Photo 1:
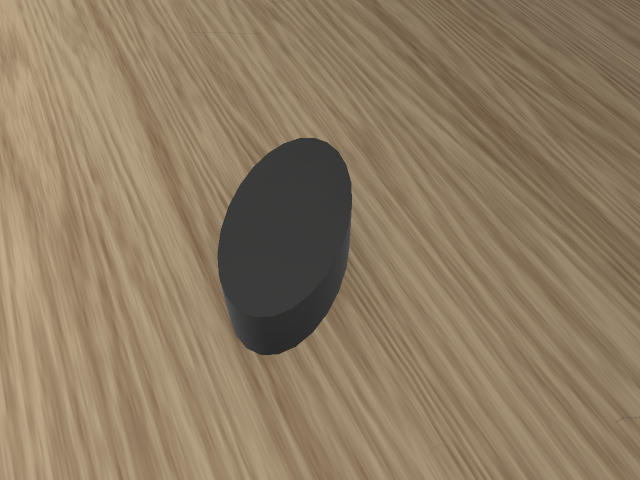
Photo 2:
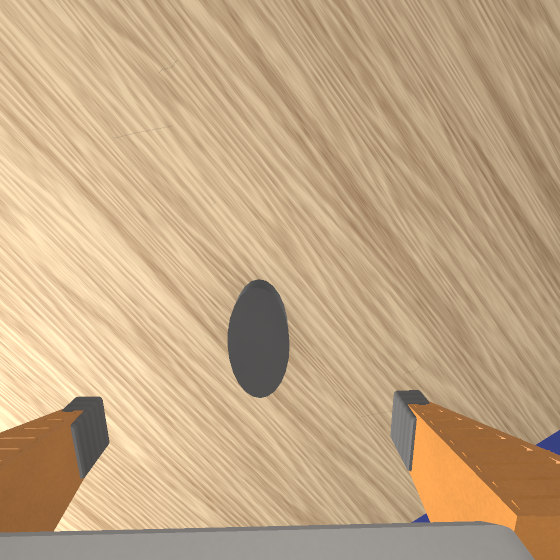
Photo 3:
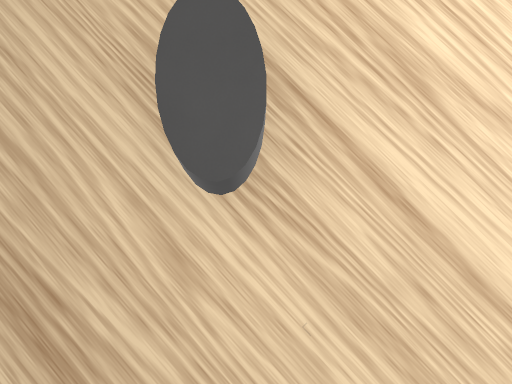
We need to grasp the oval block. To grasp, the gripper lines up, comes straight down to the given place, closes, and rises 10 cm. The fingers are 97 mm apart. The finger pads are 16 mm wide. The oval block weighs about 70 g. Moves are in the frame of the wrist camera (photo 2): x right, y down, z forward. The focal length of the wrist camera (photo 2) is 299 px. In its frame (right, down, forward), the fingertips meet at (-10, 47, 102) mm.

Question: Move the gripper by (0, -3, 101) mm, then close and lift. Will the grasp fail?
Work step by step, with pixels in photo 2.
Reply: Open fingertips: (192, 346) and (335, 343)
Their height above the table: 37 mm
Way in: clear.
Between the pads: nothing. They close 11 mm short of it.
Answer: Yes.
